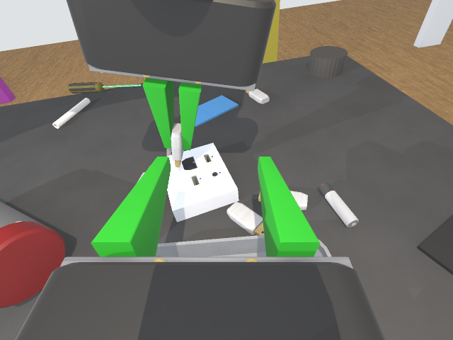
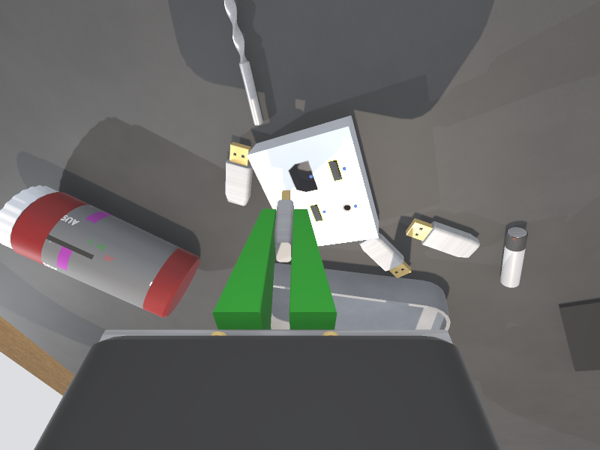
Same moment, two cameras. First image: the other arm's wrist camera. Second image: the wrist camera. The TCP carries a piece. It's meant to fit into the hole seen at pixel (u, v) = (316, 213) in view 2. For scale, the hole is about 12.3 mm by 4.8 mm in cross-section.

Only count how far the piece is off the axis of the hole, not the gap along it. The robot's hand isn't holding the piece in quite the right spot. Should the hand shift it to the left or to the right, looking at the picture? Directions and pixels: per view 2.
It should shift it to the right.
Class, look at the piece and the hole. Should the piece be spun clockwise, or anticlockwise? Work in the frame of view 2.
anticlockwise
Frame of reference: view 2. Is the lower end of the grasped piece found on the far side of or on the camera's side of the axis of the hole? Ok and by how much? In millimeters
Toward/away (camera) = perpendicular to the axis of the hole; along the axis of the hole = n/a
Camera's side, 10 mm
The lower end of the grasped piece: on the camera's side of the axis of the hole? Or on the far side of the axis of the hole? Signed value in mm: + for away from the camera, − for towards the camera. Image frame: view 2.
-10
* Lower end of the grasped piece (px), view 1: (178, 163)
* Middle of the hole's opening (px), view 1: (195, 180)
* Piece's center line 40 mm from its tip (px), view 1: (177, 131)
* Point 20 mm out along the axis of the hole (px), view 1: (191, 165)
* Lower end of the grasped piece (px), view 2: (286, 198)
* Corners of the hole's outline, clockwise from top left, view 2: (309, 205), (317, 204), (323, 220), (316, 221)
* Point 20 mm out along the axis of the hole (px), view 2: (310, 233)
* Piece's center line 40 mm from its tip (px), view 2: (283, 248)
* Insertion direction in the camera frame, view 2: [0.21, -0.61, 0.77]
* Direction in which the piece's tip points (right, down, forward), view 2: [0.00, -0.66, 0.75]
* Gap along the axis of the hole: 10 mm
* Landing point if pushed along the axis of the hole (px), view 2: (290, 189)
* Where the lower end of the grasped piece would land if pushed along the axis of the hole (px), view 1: (180, 170)
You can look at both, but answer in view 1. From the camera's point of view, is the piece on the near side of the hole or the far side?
The far side.
